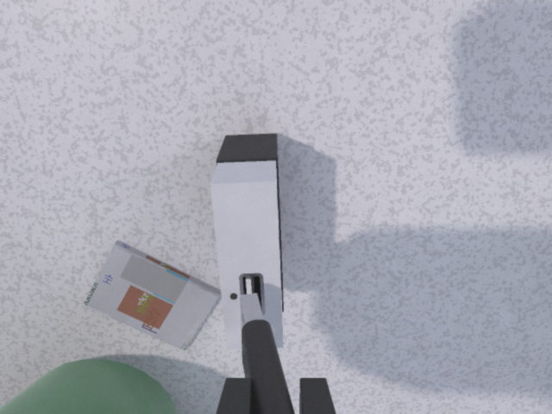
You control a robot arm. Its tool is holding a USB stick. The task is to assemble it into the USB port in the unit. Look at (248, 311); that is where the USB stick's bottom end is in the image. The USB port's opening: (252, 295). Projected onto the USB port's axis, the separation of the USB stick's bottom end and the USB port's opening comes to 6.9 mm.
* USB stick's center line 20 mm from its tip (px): (261, 368)
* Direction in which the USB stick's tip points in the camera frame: [-0.19, -0.45, 0.87]
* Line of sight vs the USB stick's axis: 40°
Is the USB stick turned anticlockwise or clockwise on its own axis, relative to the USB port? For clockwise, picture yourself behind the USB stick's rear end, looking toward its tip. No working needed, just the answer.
Clockwise
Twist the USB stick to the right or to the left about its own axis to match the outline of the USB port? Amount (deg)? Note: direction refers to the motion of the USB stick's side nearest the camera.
2° left
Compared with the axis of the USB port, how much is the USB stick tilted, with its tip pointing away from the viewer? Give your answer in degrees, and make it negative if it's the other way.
-3
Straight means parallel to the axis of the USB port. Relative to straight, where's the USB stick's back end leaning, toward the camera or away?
It's leaning away from the camera.
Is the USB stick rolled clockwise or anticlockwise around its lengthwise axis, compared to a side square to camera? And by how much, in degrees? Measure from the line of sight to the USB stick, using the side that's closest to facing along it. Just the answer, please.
9° clockwise
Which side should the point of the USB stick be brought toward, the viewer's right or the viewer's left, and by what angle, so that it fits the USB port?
The viewer's right, 11°
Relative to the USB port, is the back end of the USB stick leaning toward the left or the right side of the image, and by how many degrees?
Toward the right side, 11 degrees
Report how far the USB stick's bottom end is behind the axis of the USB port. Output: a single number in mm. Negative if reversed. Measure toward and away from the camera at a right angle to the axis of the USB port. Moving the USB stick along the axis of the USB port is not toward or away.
1
